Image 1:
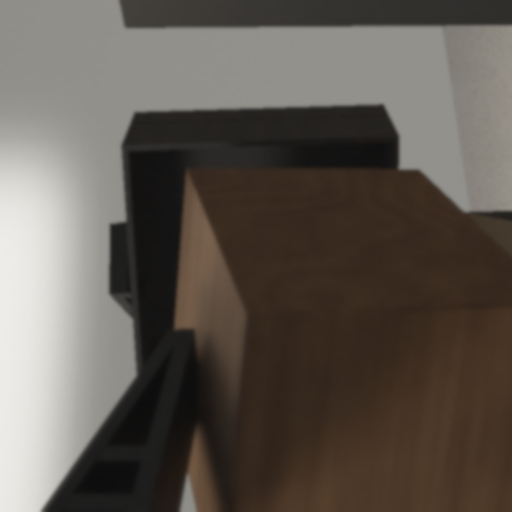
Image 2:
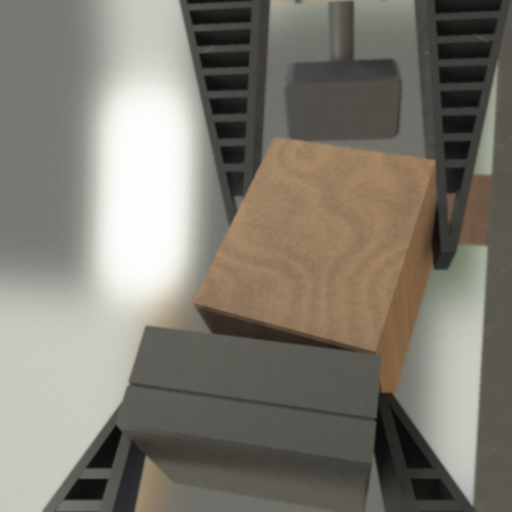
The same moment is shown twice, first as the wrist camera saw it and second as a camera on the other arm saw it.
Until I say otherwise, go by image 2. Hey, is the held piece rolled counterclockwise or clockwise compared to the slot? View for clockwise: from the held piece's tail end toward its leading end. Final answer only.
Clockwise

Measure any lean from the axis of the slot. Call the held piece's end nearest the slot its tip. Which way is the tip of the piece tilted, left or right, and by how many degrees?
Left, 11 degrees

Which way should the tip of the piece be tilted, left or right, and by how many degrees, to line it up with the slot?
Right, 11 degrees

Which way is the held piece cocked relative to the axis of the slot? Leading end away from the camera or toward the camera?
Away

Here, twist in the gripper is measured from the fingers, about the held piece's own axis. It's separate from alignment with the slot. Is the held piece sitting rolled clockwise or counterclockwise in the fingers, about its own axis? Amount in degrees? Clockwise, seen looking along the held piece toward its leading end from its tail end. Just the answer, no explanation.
7° clockwise

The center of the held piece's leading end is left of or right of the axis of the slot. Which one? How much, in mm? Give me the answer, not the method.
5.6 mm right

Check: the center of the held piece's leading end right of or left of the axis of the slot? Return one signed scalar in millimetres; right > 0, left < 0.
+5.6

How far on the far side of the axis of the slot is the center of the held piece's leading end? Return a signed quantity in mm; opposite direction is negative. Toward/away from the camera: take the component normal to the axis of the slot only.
-1.0

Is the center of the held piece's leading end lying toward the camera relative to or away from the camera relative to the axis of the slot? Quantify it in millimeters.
1.0 mm toward

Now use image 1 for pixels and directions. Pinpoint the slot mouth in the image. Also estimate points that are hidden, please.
[266, 267]

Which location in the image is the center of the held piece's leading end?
[295, 277]

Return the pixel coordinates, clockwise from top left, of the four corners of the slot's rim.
[127, 151], [393, 141], [391, 372], [143, 388]

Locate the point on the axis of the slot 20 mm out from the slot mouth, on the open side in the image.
[268, 314]

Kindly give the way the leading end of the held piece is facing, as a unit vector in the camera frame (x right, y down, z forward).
[-0.32, -0.26, 0.91]

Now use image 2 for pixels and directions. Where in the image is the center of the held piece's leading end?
[294, 367]

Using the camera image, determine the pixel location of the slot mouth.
[270, 382]

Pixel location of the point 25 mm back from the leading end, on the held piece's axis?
[324, 288]

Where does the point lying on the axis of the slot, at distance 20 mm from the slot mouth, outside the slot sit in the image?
[283, 314]

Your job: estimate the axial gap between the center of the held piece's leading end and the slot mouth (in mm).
4.9

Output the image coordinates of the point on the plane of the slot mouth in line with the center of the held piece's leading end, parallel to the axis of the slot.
[292, 385]

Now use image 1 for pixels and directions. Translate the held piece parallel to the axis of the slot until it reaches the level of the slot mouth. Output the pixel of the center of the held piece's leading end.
[293, 266]
